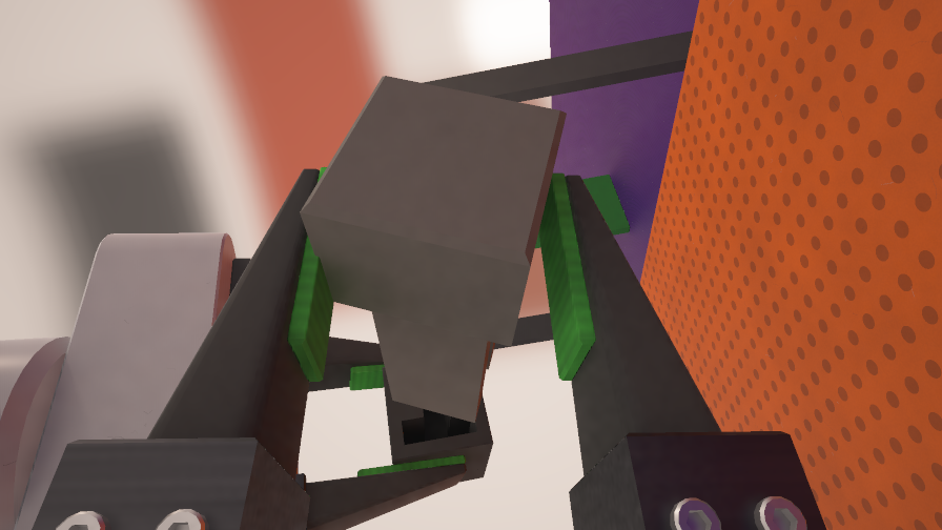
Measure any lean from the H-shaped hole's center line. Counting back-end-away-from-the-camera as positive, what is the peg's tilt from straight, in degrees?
-2.0 degrees
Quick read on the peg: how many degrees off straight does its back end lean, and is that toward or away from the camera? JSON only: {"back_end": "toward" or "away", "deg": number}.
{"back_end": "toward", "deg": 2.0}
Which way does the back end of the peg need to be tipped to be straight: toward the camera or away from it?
The back end needs to be tipped away from the camera.
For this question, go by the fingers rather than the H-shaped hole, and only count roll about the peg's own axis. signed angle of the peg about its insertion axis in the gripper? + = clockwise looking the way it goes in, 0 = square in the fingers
+16.4°
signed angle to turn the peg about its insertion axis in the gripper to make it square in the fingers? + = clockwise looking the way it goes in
-16.4°
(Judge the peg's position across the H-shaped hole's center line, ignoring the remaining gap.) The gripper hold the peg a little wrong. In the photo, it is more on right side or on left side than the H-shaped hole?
Right side
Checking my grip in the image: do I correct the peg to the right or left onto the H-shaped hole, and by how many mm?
Left, 2.5 mm
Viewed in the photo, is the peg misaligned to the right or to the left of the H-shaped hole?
Right
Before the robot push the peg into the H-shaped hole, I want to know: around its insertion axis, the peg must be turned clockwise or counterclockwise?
Counterclockwise
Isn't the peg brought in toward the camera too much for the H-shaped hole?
Yes
